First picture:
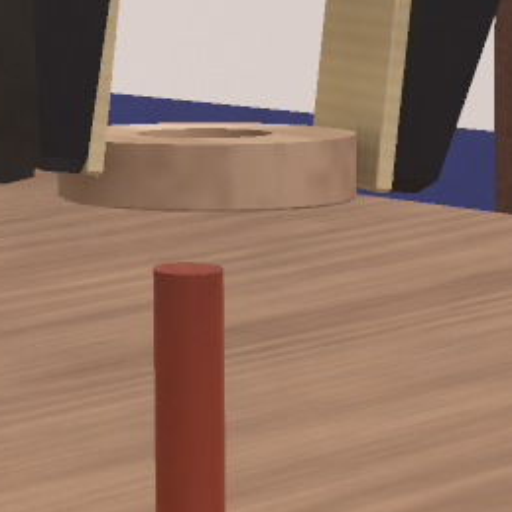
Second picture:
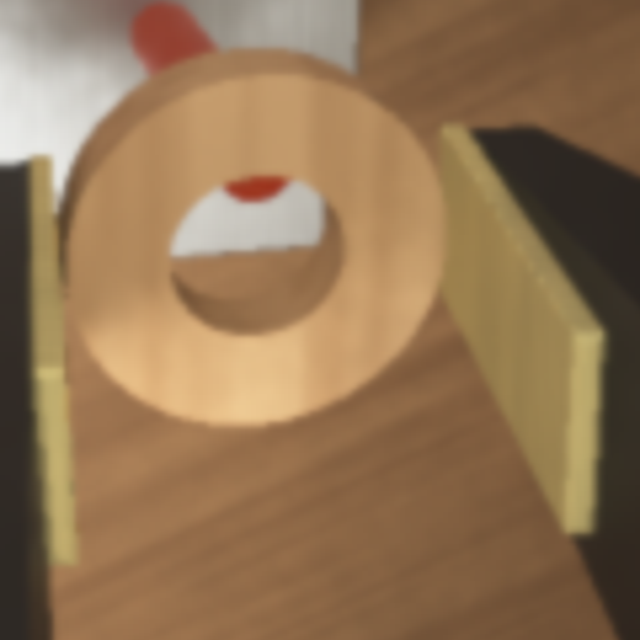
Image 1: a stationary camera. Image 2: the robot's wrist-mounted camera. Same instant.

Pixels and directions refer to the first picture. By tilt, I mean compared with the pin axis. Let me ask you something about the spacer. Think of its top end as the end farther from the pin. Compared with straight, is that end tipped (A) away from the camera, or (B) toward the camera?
A
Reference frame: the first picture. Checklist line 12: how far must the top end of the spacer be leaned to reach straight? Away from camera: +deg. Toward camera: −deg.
-3°
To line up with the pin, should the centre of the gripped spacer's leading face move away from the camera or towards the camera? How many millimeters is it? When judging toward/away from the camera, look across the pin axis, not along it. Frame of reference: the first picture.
towards, 4 mm
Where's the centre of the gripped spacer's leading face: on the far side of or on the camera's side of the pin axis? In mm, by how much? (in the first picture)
far side, 4 mm
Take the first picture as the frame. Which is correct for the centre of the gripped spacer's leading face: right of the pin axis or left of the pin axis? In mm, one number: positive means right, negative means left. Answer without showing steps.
2
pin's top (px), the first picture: [188, 268]
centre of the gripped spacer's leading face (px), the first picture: [205, 197]
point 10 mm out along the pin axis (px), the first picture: [187, 177]
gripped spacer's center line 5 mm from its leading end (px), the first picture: [204, 151]
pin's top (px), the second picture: [256, 163]
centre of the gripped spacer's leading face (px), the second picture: [239, 222]
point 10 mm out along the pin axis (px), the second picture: [285, 203]
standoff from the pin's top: 7 mm
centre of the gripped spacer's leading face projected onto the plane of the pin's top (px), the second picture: [221, 193]
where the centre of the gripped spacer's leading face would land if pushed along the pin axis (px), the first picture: [205, 262]
